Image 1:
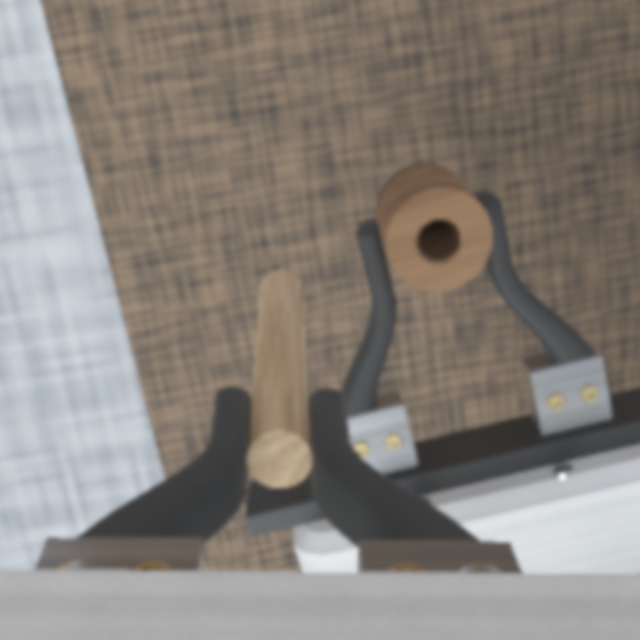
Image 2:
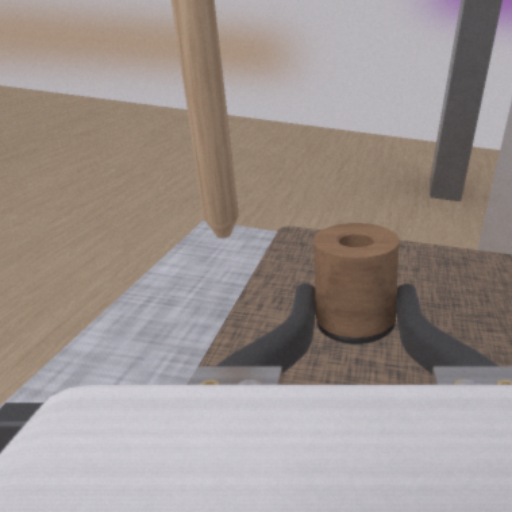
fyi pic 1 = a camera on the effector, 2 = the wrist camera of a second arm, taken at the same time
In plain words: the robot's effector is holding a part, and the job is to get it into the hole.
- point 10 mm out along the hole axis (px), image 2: (356, 202)
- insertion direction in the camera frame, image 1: [-0.02, -0.42, 0.91]
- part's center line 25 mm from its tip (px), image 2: (210, 137)

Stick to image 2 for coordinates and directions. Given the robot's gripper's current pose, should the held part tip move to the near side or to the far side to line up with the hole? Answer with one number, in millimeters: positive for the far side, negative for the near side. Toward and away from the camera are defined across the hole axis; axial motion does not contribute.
-4.6
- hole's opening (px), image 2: (356, 239)
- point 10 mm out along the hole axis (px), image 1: (447, 254)
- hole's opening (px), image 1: (439, 240)
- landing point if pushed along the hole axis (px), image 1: (281, 281)

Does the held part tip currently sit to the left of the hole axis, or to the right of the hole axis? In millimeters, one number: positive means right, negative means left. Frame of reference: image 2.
-34.1

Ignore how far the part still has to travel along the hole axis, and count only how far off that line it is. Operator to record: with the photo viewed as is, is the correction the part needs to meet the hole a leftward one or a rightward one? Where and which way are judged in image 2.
Rightward
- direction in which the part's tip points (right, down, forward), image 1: [-0.02, -0.42, 0.91]
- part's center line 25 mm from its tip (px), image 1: (280, 323)
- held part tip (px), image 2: (223, 235)
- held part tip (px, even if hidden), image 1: (281, 282)
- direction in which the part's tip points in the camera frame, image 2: [0.00, 0.88, 0.48]
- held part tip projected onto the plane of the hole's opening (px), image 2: (224, 238)
